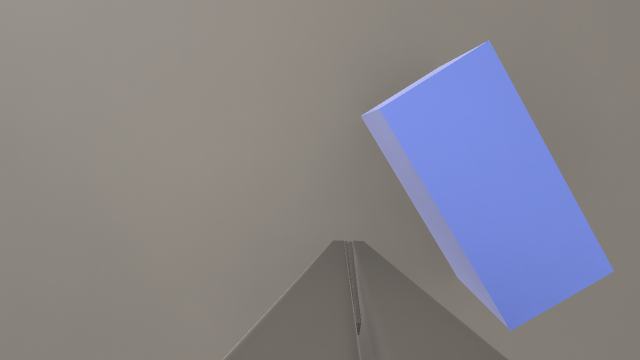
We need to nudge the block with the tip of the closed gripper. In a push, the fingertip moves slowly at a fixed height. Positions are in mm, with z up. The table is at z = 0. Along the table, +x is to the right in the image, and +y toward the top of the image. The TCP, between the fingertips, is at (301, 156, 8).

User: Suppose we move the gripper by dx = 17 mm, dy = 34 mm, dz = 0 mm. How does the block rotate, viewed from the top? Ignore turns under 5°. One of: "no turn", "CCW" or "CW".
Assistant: CW

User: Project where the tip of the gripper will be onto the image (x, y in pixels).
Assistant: (412, 123)

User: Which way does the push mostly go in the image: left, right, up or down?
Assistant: up

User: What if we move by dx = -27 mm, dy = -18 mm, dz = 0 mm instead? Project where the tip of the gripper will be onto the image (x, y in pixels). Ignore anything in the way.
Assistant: (251, 309)

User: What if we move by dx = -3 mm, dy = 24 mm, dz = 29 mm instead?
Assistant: (344, 172)

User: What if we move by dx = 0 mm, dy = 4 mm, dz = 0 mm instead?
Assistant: (347, 233)
